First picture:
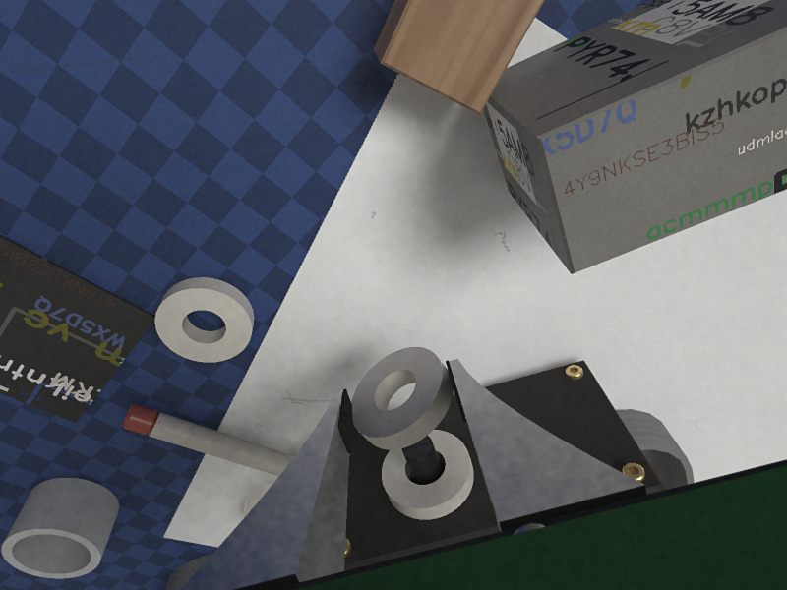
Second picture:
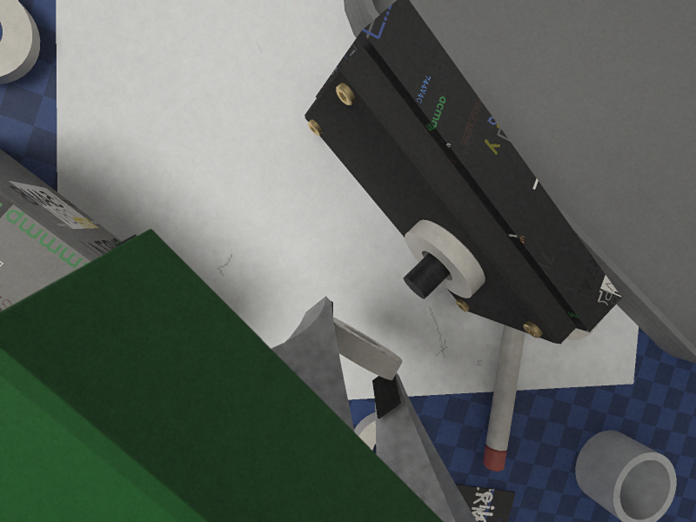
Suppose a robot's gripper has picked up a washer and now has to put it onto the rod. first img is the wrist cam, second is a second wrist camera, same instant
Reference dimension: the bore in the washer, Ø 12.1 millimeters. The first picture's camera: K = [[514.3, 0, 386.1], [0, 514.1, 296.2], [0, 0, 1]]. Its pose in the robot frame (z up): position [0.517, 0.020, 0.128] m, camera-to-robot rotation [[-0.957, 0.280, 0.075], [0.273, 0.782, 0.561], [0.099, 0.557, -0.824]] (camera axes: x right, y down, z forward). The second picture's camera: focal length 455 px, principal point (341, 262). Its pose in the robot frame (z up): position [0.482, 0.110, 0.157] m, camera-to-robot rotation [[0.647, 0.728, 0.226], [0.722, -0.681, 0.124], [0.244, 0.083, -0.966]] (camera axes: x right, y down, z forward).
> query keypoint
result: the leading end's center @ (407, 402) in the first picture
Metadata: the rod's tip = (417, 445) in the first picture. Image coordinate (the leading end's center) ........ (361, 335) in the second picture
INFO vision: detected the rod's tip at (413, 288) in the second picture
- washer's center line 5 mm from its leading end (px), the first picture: (396, 391)
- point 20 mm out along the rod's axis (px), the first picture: (398, 398)
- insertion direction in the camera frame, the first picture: [0.27, 0.78, 0.56]
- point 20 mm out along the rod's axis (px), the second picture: (365, 335)
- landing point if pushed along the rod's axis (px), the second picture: (414, 284)
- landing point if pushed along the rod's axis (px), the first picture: (426, 453)
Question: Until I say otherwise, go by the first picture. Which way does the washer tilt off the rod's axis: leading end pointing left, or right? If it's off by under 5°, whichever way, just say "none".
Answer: right
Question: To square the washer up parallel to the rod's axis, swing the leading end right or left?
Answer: left
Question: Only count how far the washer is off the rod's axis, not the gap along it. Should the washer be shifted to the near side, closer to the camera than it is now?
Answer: No
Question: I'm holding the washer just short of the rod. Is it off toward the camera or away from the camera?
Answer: It's off toward the camera.
